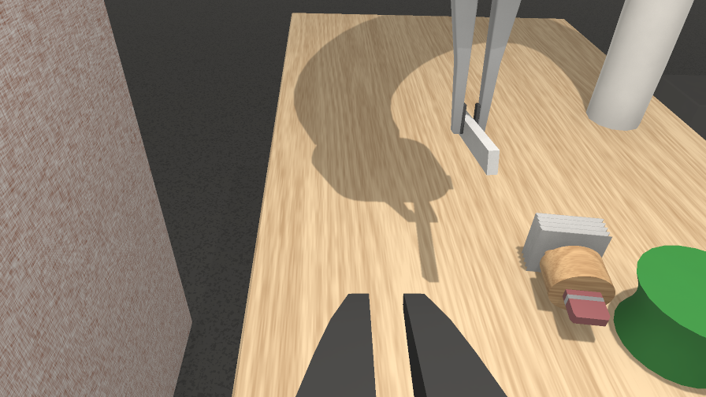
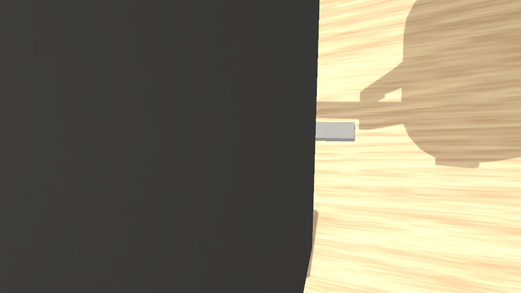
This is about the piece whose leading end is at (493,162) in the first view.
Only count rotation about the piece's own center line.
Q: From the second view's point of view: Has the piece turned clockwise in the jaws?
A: Yes

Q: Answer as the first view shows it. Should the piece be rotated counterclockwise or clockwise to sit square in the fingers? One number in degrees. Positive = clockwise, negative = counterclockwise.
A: +5

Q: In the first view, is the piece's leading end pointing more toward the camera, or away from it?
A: Toward

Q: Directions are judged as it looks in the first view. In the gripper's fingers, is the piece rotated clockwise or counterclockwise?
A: Counterclockwise
